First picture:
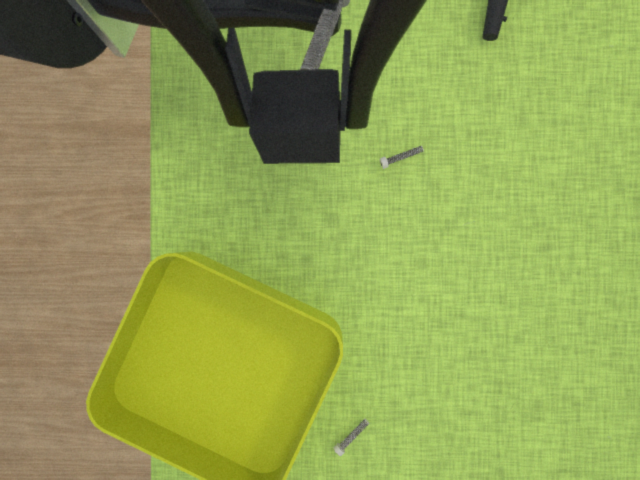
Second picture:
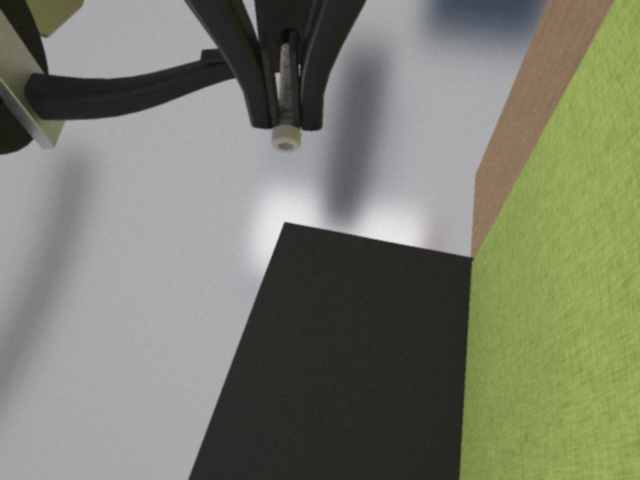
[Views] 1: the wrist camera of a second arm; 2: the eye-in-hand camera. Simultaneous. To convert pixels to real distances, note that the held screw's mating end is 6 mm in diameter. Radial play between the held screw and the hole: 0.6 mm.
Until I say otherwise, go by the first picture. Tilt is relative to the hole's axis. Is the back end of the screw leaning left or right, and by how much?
Right, 17°
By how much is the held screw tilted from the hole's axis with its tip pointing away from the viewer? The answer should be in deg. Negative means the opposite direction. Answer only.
+3
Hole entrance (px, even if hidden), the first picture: (307,86)
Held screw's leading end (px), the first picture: (307,73)
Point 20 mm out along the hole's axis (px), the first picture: (308,35)
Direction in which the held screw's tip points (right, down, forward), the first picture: [-0.32, 0.93, -0.20]
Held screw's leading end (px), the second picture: (290,49)
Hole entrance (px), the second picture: (289,40)
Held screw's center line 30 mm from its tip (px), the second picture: (286,128)
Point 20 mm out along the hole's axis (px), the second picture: (288,76)
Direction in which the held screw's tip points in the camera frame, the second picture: [0.01, -0.96, 0.27]
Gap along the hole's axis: 5.0 mm
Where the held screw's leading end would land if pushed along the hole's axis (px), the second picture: (290,40)
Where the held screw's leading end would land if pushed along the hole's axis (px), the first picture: (307,86)
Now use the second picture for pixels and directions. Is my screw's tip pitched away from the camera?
No.
